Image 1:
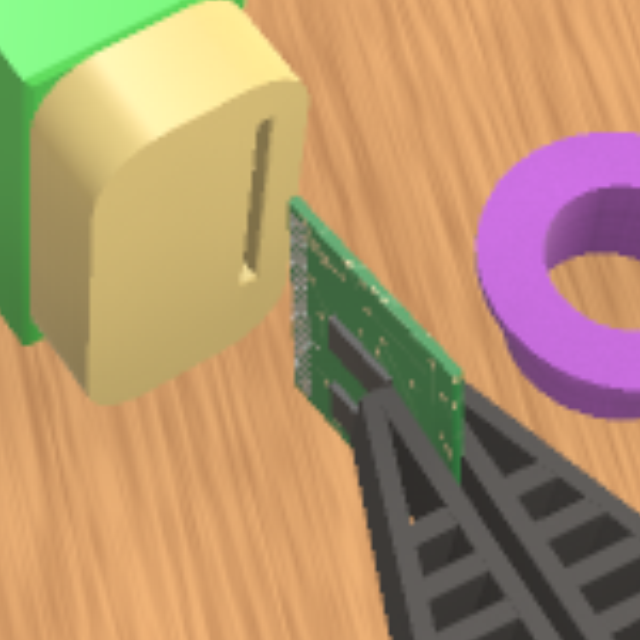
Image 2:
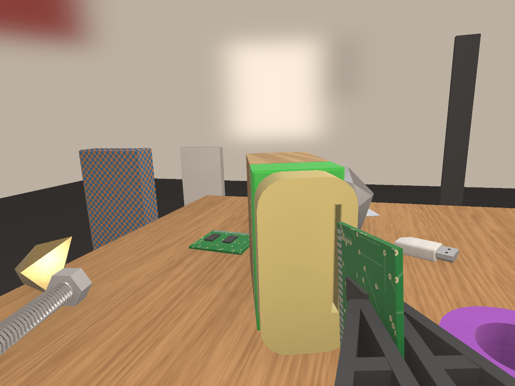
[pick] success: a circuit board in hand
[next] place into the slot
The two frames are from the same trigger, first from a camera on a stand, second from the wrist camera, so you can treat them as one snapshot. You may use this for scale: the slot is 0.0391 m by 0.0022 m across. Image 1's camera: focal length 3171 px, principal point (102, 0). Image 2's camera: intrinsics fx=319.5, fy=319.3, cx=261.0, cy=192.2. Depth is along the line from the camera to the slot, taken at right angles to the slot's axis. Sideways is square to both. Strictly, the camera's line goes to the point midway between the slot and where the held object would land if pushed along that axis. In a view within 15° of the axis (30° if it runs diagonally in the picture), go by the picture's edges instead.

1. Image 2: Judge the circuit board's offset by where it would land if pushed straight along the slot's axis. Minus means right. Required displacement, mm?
-2.8 mm
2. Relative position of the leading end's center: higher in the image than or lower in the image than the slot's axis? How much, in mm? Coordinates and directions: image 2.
1.8 mm lower
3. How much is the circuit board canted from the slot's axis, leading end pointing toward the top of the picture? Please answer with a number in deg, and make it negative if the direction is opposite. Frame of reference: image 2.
-9.3
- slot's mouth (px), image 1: (257, 203)
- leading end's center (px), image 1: (295, 292)
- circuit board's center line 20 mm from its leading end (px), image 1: (384, 390)
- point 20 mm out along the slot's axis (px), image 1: (342, 312)
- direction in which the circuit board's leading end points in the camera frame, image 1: [-0.54, -0.57, 0.62]
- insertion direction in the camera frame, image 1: [-0.54, -0.68, 0.50]
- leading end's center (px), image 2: (340, 285)
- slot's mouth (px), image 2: (336, 260)
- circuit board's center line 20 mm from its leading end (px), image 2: (367, 313)
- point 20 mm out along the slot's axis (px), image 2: (358, 290)
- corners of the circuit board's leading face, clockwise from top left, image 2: (336, 222), (341, 221), (345, 347), (339, 347)
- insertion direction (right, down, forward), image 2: [-0.08, -0.21, 0.97]
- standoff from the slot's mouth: 13.4 mm
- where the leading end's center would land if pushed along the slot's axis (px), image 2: (328, 265)
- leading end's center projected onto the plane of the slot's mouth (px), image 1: (239, 220)
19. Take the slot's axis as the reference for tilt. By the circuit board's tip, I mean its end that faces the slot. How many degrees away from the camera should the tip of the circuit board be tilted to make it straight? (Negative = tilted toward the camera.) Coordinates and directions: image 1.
-8.5°
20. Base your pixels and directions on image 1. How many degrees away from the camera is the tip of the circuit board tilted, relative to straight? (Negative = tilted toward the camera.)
8.5°
